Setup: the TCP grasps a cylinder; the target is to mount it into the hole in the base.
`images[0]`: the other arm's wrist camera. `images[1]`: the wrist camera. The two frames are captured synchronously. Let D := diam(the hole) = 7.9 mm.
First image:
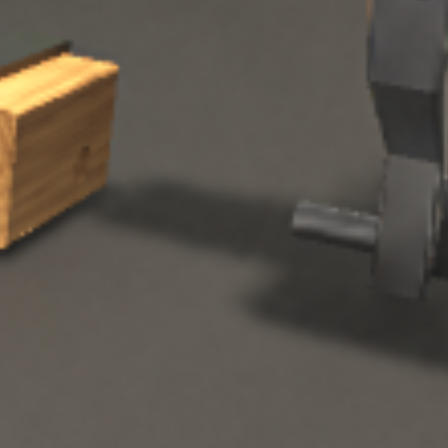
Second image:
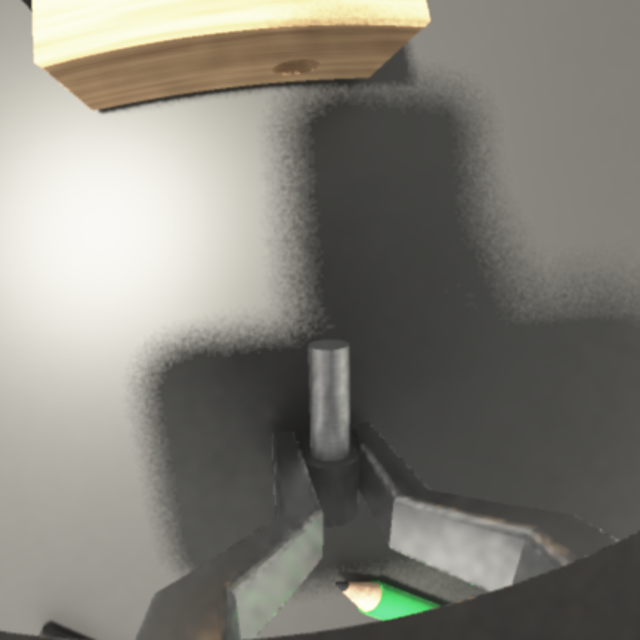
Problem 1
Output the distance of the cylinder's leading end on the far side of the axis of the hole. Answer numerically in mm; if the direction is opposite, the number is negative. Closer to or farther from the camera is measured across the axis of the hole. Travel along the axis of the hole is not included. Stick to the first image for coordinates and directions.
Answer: 0.5
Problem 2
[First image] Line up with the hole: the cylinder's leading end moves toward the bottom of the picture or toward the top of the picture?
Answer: up
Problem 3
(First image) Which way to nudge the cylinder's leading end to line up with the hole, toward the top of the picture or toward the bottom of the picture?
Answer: up
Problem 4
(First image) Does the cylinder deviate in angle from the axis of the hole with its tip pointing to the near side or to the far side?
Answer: far side
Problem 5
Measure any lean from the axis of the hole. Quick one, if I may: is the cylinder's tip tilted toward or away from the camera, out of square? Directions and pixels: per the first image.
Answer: Away
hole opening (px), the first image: (82, 163)
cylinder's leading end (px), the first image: (298, 218)
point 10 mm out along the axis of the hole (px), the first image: (126, 173)
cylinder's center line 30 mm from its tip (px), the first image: (438, 248)
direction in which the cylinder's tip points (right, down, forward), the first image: [-0.92, -0.22, 0.33]
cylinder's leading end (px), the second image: (328, 344)
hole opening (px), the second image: (296, 67)
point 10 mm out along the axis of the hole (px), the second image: (304, 122)
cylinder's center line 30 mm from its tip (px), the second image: (330, 489)
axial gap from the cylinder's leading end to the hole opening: 48.5 mm
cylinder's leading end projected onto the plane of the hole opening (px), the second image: (294, 70)
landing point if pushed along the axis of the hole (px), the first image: (82, 171)
